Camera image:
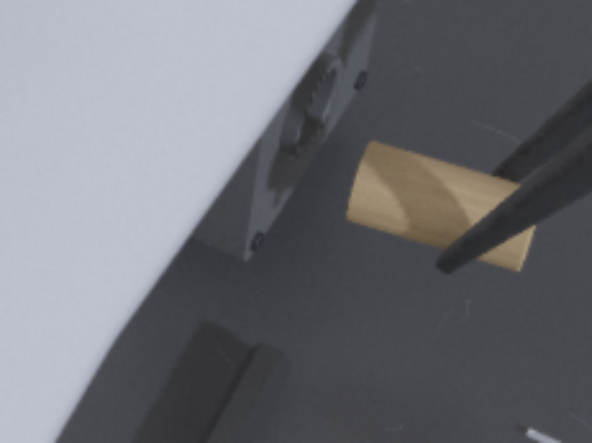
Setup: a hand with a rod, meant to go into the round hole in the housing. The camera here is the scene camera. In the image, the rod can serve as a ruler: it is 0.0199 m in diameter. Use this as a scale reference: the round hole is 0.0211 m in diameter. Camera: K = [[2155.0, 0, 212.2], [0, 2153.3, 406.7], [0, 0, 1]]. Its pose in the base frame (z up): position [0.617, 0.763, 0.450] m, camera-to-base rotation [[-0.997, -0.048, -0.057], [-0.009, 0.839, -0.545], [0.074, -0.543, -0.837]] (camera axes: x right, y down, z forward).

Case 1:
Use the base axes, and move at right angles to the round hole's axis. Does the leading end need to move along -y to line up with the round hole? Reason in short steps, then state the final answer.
Move toward the bottom of the picture ≈ -11.8 mm, along [0.35, 0.69, -0.63]
Move to the far side ≈ 10.2 mm, along [-0.28, -0.57, -0.77]
y: -11.8 × 0.69 + 10.2 × -0.57 = -14.0 mm
Answer: yes
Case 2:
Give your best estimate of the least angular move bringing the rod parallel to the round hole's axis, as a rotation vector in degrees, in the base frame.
[-1, -2, -7]
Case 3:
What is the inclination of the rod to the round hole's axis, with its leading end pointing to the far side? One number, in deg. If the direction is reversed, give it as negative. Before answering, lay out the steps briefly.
If it were straight, the rod would be seen about 80° from end-on
It's seen about 83° from end-on
Its tail end leans 83 - 80 = 3° to the far side, so its leading end points to the near side
Answer: -3
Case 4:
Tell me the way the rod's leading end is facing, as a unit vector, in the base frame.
[0.94, -0.33, -0.04]
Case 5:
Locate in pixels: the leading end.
[360, 180]
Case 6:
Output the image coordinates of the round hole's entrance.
[319, 109]
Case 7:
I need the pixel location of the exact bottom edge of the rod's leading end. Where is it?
[348, 220]
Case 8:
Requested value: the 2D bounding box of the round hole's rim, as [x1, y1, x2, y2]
[300, 69, 337, 148]
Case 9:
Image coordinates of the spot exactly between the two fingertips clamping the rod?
[462, 229]
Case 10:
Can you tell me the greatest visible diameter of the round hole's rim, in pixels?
87
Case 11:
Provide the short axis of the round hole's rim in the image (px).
17
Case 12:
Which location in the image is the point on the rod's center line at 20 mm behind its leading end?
[440, 204]
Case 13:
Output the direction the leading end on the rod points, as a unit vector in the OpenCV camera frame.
[-0.94, -0.30, 0.16]
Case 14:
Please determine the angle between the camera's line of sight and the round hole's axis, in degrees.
78
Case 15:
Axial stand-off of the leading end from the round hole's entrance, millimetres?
18.4 mm
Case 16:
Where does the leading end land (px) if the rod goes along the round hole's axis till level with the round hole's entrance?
[291, 150]
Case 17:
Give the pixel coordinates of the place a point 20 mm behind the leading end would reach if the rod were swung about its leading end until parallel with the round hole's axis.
[436, 214]
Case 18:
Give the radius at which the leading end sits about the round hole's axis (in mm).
15.6
